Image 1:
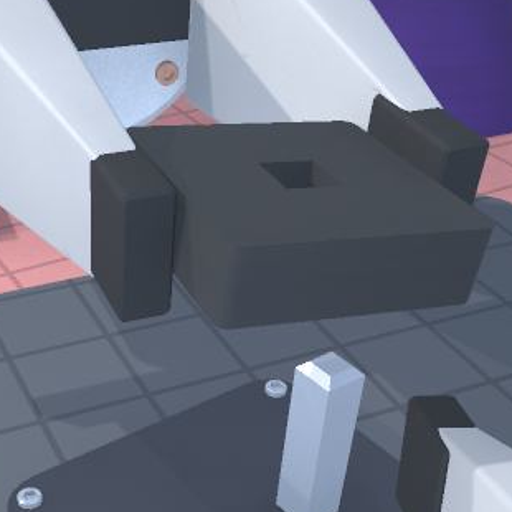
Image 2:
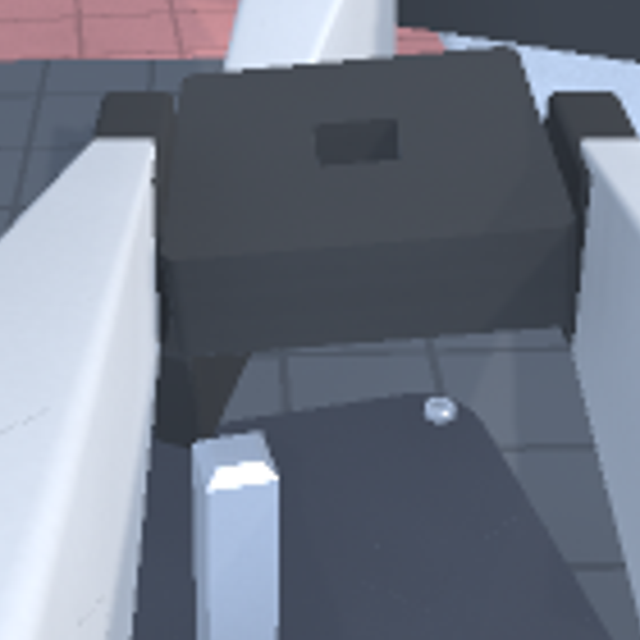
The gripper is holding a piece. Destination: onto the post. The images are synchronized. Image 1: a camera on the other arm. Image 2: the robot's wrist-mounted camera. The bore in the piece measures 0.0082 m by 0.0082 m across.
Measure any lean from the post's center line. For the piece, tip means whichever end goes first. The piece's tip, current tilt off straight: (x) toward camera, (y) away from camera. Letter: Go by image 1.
x
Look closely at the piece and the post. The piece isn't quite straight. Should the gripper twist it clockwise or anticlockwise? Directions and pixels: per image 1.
anticlockwise
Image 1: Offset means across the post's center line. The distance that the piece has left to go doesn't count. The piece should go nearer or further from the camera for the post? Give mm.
Further, 10 mm.
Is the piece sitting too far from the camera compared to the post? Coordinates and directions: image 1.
No
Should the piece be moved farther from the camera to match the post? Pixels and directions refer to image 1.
Yes
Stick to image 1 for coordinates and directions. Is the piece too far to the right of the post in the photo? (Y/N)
N
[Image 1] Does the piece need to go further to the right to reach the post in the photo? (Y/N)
Y
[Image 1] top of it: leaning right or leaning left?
right
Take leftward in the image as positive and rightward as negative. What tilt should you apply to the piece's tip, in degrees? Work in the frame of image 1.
-5°
